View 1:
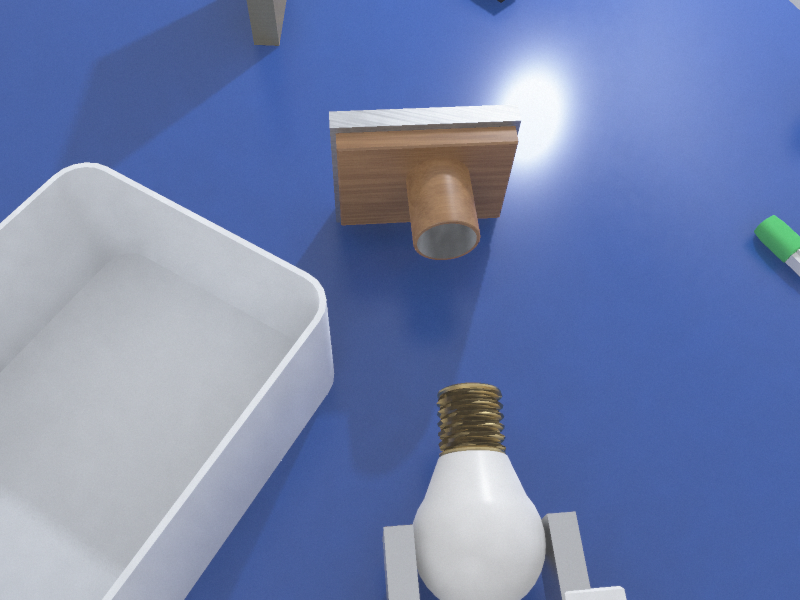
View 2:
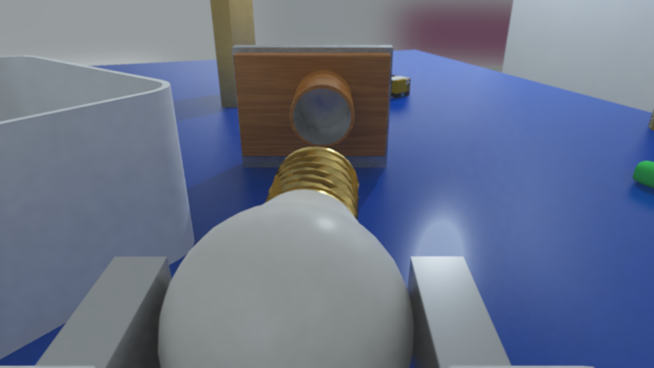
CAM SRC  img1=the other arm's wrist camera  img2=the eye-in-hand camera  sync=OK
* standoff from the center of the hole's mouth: 72.1 mm
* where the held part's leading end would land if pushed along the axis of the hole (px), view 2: (322, 117)
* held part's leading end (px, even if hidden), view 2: (317, 182)
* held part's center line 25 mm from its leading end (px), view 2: (307, 231)

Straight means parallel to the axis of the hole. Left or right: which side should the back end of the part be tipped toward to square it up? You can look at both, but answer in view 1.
Right
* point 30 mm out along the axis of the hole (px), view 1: (455, 299)

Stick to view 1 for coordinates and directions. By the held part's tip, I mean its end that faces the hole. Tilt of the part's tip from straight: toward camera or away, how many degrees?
Toward, 5°
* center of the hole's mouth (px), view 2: (322, 117)
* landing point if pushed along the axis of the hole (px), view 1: (446, 241)
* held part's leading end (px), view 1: (468, 392)
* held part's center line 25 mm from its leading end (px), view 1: (472, 455)
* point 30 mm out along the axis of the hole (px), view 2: (320, 138)
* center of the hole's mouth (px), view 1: (446, 241)
